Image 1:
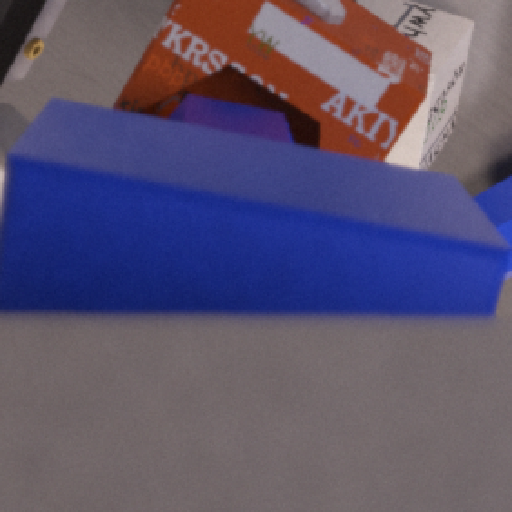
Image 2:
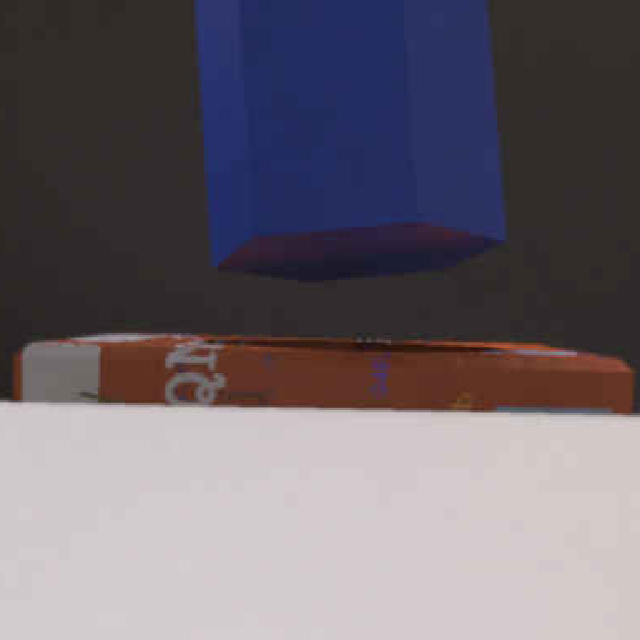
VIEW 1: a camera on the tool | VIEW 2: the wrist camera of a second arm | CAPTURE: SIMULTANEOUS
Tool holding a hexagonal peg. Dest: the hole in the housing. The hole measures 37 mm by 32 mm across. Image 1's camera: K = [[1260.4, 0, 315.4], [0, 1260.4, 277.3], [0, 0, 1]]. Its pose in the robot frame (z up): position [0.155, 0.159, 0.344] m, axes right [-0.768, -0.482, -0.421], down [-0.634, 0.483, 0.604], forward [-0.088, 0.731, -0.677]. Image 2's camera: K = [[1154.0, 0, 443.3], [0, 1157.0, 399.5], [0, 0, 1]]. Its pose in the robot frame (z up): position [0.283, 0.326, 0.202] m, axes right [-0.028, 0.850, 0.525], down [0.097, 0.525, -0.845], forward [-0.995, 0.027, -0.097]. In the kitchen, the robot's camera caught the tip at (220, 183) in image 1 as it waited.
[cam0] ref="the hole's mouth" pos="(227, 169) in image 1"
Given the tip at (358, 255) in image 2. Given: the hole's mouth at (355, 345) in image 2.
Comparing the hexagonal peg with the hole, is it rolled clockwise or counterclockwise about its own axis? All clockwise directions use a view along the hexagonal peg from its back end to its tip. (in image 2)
Counterclockwise
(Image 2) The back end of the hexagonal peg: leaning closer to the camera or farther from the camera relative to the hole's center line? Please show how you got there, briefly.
If it were straight, the hexagonal peg would be seen about 93° from end-on
It's seen about 101° from end-on
Its back end leans 101 - 93 = 8° farther from the camera, so its tip points closer to the camera
Answer: Farther
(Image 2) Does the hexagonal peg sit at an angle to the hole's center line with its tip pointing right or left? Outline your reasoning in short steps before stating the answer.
Tip at (358, 255)
20 mm back along its center line: (344, 72)
If it were straight, that would be at (362, 65)
The difference has a component of 17.8 px left
At about 9.37 px/mm, that's 17.8 / 9.37 = 1.9 mm
Its back end leans asin(1.9 / 20) = 5° that way, so its tip points right
Answer: Right
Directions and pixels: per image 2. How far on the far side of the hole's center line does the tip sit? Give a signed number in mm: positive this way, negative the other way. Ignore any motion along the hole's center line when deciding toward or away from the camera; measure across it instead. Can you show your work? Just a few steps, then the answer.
Image 2: tip at (358, 255), hole at (355, 345)
Image 1: tip at (220, 183), hole at (227, 169)
Let g be the gap along the axis, d the offset away from image 2's camera, and s the offset to the right in image 2
s ≈ 0.0 mm
In image 2 it looks 9.6 mm out along the axis: 1.0 g + 0.03 d = 9.6
In image 1 it looks 0.6 mm across the axis (right is positive): 1.0 d + 0.09 s = 0.6
Solving: g = 9.6 mm, d = 0.6 mm
Answer: 0.6
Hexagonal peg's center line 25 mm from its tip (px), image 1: (220, 221)
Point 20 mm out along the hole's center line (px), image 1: (206, 196)
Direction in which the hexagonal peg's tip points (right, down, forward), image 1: [-0.07, -0.30, 0.95]
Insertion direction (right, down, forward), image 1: [0.10, -0.30, 0.95]
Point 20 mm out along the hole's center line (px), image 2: (360, 156)
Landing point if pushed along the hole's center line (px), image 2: (355, 344)
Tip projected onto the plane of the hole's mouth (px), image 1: (230, 171)
